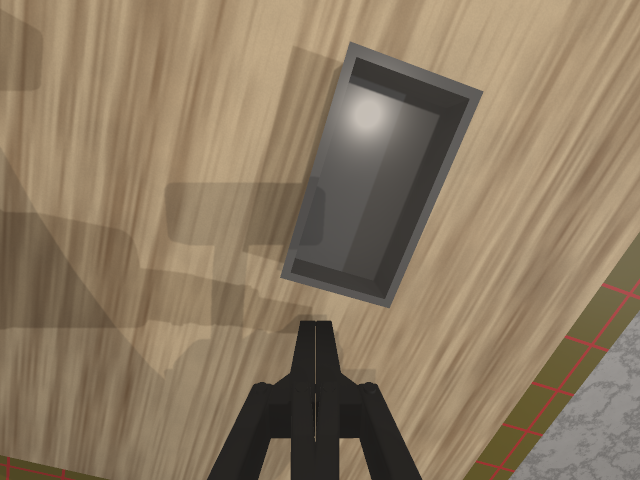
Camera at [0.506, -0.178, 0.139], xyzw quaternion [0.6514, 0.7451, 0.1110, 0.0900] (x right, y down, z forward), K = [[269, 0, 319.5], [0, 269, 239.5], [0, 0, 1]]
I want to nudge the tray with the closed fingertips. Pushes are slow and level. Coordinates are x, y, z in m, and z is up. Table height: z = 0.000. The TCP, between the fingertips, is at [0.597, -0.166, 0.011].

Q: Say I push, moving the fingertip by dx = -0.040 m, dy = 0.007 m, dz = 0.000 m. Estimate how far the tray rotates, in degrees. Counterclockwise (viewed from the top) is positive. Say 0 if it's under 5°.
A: 0
